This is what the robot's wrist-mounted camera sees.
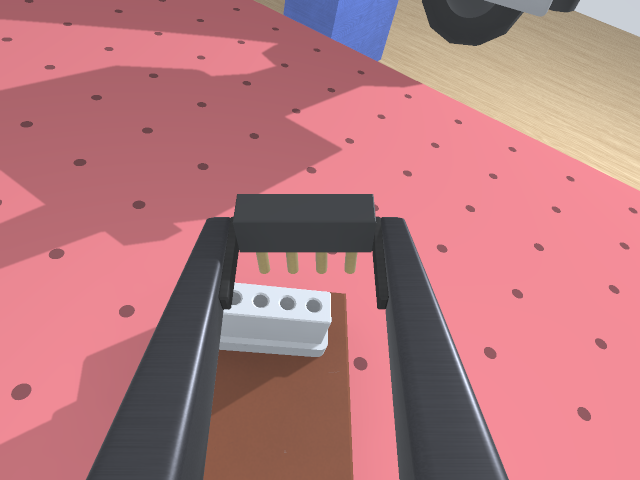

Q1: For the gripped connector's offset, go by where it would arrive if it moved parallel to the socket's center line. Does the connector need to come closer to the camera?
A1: Yes.

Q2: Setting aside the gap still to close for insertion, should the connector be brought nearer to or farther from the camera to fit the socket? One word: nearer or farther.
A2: nearer

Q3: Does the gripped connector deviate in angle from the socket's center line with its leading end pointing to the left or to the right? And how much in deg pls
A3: 11° right

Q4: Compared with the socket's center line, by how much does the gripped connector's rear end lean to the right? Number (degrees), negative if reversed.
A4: -11

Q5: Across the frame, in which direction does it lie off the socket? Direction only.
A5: right

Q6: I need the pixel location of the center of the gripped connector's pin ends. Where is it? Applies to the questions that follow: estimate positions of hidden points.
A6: (307, 269)

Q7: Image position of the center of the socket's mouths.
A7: (274, 301)

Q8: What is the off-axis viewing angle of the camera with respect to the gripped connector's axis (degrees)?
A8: 34

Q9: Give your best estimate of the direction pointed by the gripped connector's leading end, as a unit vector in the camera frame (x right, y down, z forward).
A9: [0.00, 0.61, 0.79]

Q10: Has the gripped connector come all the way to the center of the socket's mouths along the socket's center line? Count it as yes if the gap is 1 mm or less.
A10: No

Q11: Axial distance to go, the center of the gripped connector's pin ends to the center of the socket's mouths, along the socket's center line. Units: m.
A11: 0.0138 m

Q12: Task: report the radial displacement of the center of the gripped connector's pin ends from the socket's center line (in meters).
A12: 0.0084
